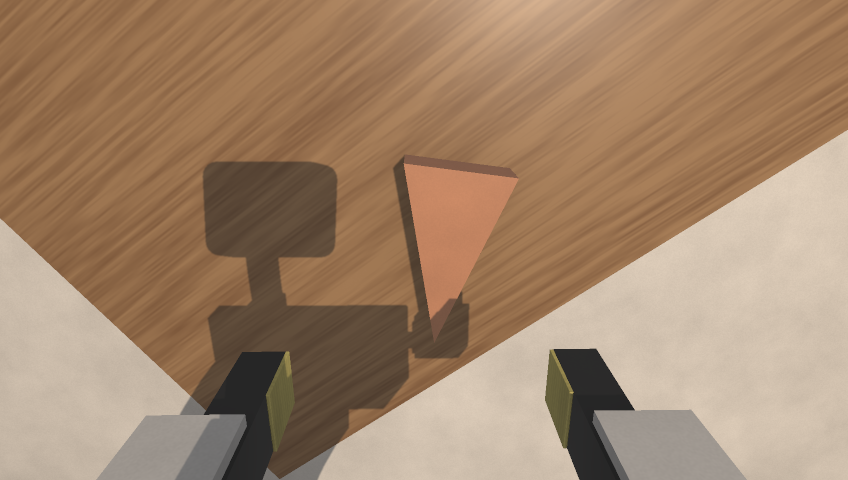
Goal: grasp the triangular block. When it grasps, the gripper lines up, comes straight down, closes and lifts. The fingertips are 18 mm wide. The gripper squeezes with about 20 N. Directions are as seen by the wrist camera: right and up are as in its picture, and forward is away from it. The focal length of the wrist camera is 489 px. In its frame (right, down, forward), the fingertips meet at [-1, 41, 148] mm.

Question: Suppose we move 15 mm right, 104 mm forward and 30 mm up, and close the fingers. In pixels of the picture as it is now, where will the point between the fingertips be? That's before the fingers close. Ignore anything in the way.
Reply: [449, 261]

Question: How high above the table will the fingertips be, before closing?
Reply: 12 mm

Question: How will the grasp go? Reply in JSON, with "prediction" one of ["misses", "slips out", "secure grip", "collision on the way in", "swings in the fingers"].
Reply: {"prediction": "secure grip"}

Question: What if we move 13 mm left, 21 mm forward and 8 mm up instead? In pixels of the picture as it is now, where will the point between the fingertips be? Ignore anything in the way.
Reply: [382, 335]

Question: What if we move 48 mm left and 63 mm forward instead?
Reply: [310, 335]

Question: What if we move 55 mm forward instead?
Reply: [421, 339]
